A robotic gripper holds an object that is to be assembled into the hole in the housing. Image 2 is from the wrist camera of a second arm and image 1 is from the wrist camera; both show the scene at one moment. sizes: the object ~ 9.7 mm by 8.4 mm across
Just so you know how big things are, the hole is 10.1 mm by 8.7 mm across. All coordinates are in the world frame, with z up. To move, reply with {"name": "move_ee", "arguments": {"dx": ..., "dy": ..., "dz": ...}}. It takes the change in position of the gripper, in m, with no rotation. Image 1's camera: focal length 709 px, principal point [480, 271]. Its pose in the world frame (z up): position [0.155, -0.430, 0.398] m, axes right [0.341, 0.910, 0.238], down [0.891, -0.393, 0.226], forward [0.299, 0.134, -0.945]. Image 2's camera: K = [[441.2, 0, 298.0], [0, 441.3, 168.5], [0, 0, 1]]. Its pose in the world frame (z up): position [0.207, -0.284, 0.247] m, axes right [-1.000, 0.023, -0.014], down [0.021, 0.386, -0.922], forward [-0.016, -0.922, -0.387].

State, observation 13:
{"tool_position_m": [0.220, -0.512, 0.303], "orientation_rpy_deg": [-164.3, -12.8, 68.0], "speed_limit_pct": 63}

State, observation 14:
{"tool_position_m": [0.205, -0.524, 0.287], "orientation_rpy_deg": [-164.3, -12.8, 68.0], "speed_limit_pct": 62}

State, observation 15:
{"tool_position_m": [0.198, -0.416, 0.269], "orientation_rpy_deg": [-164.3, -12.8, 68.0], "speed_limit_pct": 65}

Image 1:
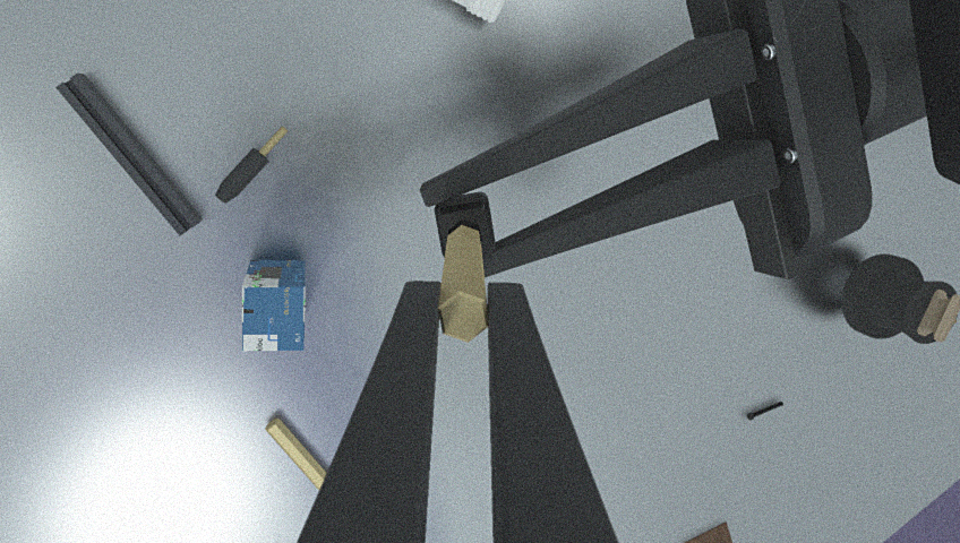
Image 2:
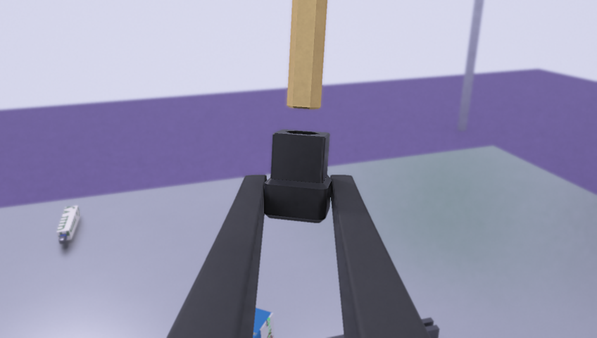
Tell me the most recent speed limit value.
65%

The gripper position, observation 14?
[0.205, -0.524, 0.287]

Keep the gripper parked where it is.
{"name": "move_ee", "arguments": {"dx": 0.000, "dy": 0.000, "dz": 0.000}}
